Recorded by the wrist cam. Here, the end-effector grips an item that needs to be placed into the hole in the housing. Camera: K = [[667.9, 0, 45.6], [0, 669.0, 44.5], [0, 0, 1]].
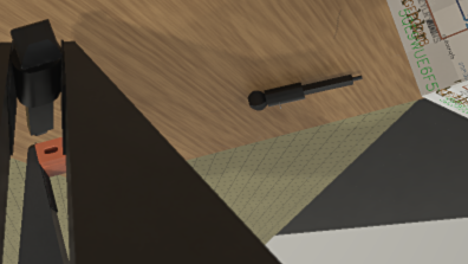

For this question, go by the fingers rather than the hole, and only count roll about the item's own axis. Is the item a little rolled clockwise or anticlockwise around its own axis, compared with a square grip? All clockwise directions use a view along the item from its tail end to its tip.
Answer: Anticlockwise

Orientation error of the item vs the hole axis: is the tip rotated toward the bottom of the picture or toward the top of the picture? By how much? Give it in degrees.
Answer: 6° down

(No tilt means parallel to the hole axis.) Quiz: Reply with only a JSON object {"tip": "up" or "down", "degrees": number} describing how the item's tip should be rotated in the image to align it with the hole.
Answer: {"tip": "up", "degrees": 6}

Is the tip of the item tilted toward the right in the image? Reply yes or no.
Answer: no

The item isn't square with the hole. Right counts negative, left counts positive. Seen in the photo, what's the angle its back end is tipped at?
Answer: -7°

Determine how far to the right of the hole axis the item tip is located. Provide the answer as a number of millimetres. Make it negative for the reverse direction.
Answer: -0.1

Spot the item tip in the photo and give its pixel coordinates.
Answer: (40, 132)

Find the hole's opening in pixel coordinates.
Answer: (50, 150)

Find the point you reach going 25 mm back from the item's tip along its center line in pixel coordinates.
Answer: (38, 97)

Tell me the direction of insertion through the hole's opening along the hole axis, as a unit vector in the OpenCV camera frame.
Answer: [0.13, 0.37, 0.92]

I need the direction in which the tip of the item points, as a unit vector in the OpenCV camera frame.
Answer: [0.01, 0.47, 0.88]

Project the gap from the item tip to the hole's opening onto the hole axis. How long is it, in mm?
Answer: Hard to tell from nearly end-on: about 13 to 35 mm. A look from the side would settle it.

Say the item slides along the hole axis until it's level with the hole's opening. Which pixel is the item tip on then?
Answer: (50, 150)

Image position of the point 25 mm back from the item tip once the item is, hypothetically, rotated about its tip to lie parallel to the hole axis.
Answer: (26, 107)

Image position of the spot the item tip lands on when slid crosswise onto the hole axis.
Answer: (41, 132)
